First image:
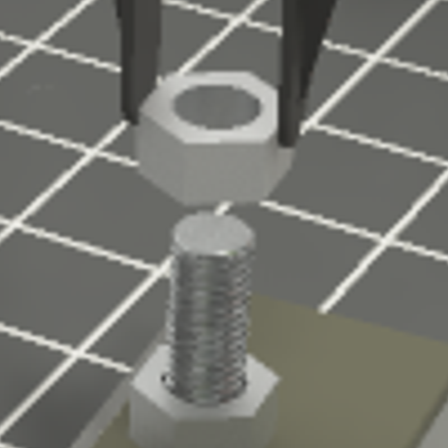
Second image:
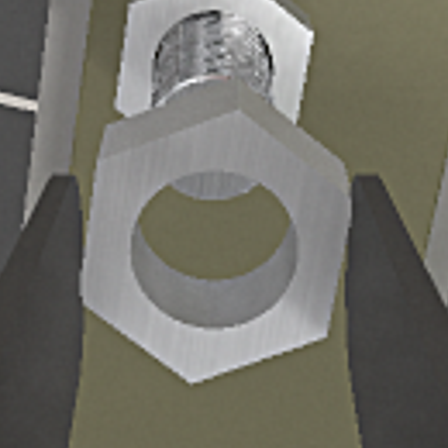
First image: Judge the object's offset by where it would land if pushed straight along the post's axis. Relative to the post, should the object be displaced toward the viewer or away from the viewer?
Away from the viewer
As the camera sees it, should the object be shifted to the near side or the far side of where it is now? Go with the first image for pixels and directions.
the far side
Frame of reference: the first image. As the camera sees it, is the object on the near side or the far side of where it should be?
the near side
